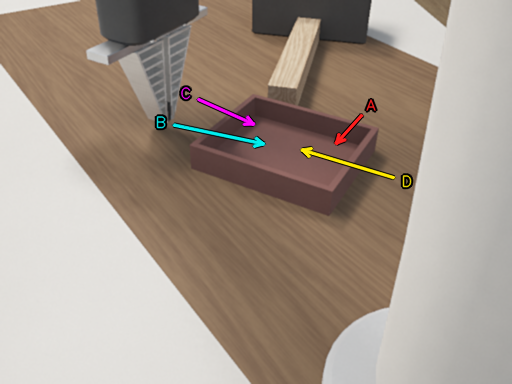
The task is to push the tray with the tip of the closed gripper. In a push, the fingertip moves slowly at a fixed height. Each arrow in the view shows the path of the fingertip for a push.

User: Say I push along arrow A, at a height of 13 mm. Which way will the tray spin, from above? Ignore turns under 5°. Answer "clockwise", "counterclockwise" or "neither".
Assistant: clockwise
